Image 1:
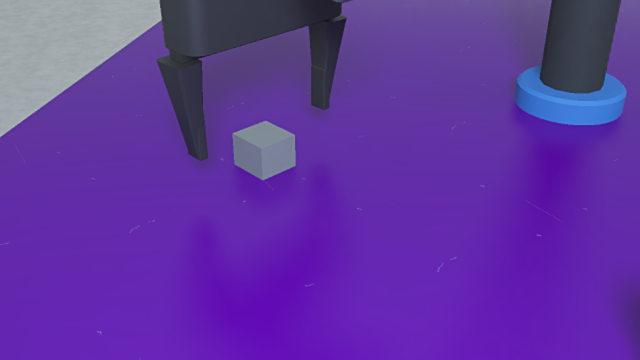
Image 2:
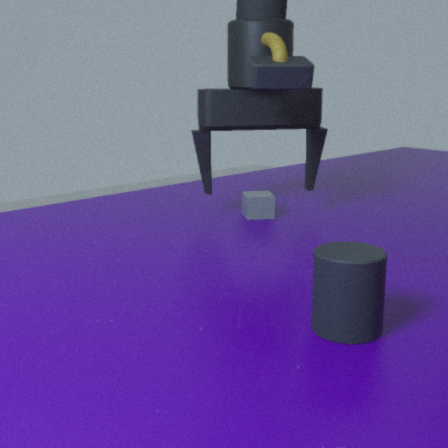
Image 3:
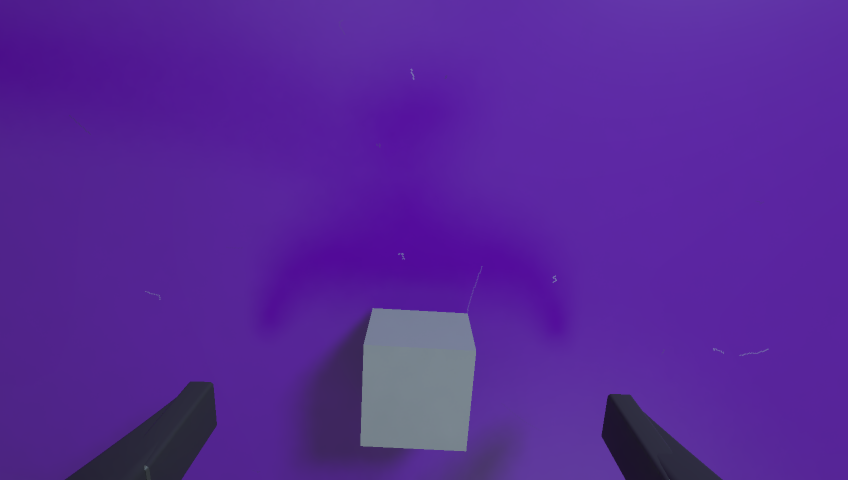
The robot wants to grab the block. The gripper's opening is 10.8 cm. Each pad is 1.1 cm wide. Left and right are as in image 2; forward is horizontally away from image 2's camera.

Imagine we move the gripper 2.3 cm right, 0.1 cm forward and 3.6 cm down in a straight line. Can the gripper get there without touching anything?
No.
